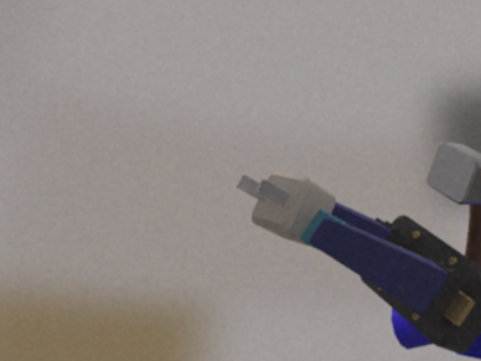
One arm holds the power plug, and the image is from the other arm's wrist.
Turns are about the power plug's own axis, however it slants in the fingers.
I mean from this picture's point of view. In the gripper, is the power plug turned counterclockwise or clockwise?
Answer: Counterclockwise
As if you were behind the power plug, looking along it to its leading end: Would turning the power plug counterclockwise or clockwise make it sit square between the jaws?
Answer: Counterclockwise
